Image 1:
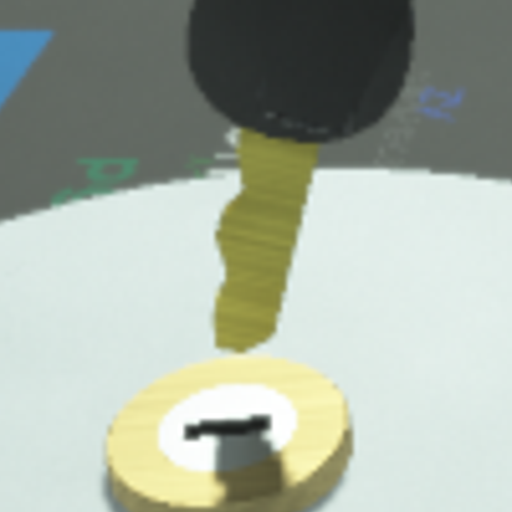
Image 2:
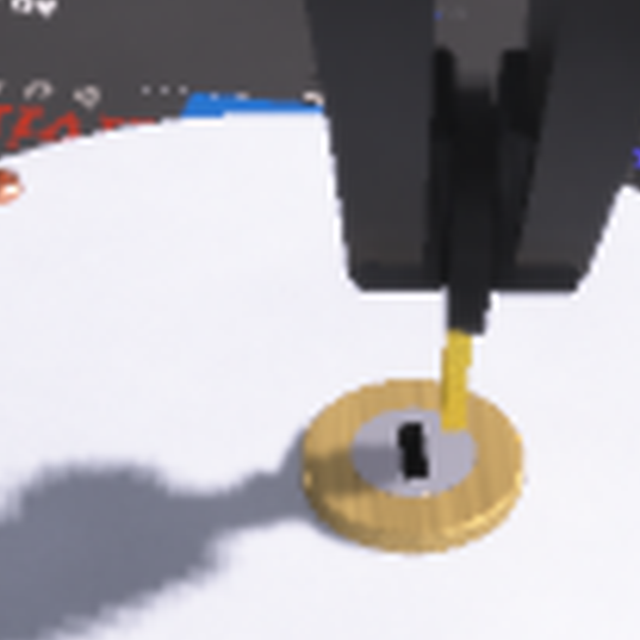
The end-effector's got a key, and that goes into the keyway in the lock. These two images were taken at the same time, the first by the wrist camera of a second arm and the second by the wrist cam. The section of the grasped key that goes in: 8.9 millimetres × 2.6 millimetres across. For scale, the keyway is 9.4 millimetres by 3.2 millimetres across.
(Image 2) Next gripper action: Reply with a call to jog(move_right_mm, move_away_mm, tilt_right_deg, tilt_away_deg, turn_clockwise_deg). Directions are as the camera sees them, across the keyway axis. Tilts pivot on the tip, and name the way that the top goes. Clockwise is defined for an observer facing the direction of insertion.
jog(-4.2, 0.7, -1, 19, -5)
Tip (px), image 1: (229, 344)
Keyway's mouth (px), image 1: (226, 427)
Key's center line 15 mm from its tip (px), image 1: (256, 230)
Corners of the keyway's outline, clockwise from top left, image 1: (184, 423), (270, 413), (270, 431), (182, 441)
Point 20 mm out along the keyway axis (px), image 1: (200, 271)
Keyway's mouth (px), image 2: (413, 451)
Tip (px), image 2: (451, 408)
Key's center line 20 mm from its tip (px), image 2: (458, 314)
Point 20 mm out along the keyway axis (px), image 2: (416, 320)
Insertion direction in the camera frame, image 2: [-0.03, 0.68, 0.74]
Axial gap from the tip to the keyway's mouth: 7.8 mm
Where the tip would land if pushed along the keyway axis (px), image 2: (448, 457)
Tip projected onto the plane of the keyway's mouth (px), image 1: (239, 403)
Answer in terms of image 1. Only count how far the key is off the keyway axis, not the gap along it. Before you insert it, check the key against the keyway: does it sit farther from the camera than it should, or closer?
Farther
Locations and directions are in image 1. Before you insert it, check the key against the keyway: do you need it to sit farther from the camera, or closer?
Closer
